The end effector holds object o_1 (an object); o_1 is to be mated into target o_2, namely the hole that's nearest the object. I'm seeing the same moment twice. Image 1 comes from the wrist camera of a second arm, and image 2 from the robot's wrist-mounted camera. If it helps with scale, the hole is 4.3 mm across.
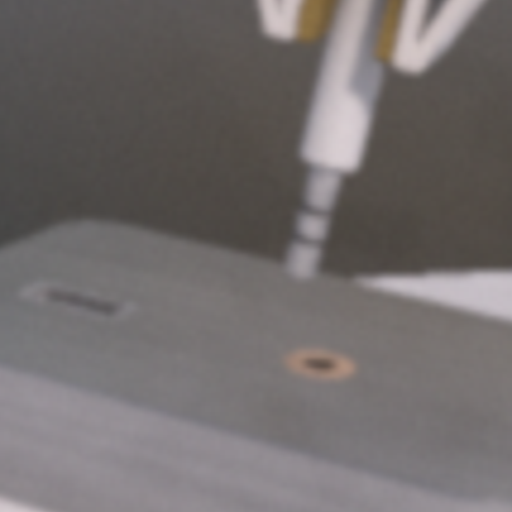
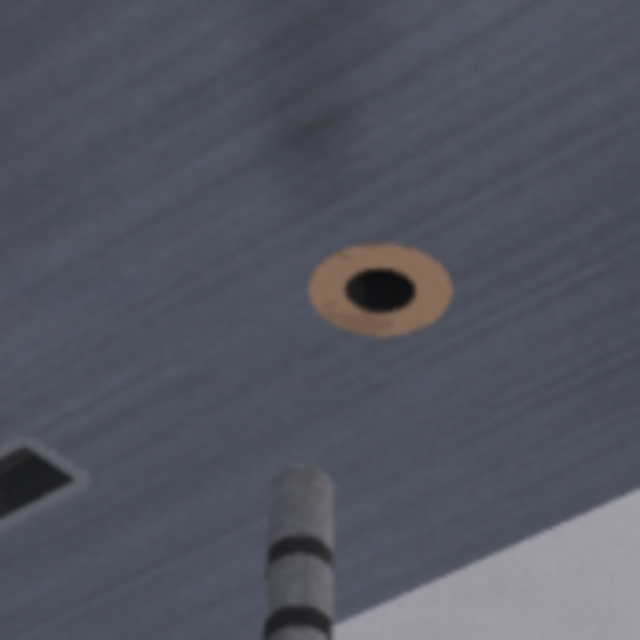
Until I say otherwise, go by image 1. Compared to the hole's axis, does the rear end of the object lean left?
No
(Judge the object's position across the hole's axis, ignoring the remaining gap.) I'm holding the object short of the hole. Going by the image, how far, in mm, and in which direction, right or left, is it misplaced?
3.9 mm, left
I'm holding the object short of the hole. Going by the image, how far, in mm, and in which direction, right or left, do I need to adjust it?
3.9 mm, right
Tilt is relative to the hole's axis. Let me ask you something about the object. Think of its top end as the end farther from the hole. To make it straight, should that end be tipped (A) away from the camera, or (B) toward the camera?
B
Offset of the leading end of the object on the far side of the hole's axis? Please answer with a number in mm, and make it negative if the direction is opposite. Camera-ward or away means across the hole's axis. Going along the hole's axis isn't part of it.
2.9
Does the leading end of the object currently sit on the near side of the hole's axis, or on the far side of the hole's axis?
Far side
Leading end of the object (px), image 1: (298, 276)
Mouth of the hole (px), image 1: (319, 364)
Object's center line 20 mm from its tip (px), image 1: (341, 108)
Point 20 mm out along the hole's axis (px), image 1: (343, 199)
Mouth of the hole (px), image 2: (380, 290)
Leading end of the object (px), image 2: (301, 479)
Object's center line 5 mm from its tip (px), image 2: (299, 573)
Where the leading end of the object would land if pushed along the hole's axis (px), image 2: (306, 311)
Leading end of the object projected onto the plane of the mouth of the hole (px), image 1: (288, 352)
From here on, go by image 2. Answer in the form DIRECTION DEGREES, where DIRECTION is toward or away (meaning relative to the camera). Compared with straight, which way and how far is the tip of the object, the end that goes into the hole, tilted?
away 7
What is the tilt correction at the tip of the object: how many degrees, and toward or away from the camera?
7° toward the camera
